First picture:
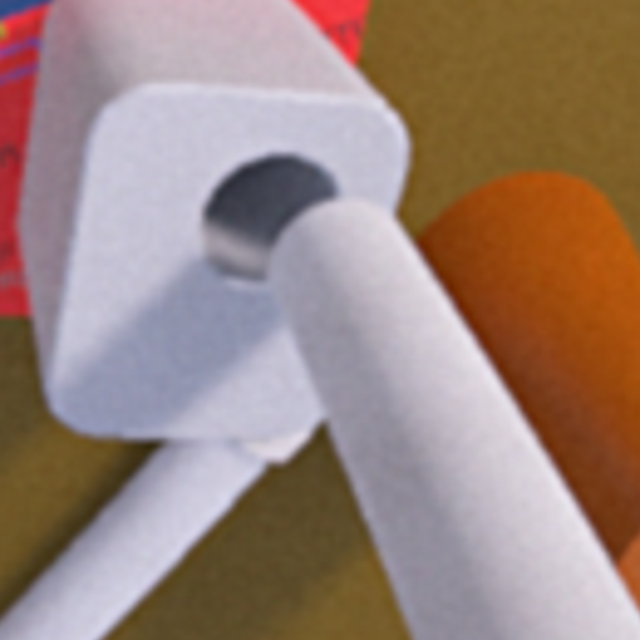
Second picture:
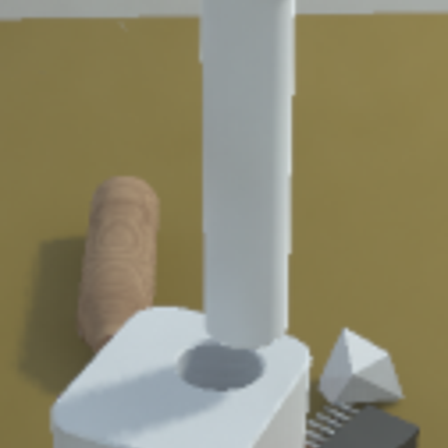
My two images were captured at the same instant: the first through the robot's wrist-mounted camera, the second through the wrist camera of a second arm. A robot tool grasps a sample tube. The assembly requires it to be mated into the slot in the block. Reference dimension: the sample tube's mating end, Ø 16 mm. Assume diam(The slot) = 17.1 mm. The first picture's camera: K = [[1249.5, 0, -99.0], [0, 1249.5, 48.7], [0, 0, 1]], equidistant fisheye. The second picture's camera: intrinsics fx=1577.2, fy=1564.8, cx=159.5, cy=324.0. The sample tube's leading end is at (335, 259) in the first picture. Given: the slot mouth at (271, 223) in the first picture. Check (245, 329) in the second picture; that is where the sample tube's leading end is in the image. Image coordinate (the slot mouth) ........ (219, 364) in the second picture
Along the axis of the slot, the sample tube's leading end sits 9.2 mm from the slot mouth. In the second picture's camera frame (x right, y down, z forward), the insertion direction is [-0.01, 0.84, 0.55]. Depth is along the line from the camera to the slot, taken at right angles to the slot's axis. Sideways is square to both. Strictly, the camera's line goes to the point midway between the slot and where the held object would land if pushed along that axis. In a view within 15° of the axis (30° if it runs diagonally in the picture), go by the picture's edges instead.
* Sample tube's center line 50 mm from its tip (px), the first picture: (489, 558)
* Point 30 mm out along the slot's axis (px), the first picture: (349, 366)
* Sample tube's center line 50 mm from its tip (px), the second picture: (247, 92)
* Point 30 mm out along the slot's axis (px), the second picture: (224, 233)
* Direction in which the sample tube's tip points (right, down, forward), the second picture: [0.02, 0.85, 0.53]
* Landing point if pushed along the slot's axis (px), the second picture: (243, 368)
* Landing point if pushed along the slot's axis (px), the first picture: (311, 220)
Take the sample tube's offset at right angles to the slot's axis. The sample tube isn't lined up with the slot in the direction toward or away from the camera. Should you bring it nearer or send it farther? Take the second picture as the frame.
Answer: Farther
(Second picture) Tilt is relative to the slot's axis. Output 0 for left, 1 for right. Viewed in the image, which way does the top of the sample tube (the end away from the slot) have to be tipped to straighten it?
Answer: 1
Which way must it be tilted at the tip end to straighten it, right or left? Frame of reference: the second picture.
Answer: left
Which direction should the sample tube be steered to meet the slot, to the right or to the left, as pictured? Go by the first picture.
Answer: It should be steered to the left.
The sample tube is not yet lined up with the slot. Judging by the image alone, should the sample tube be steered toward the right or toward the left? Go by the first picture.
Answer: Toward the left
